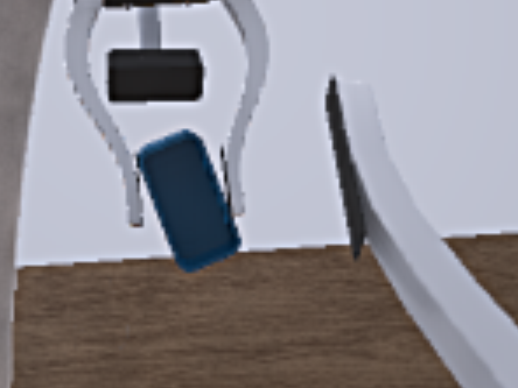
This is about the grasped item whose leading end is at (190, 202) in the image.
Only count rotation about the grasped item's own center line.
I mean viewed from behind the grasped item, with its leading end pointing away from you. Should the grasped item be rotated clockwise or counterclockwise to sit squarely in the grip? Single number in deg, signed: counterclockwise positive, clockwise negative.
17
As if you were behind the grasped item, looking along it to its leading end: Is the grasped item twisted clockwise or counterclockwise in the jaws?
clockwise
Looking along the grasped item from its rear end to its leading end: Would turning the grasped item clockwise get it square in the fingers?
no
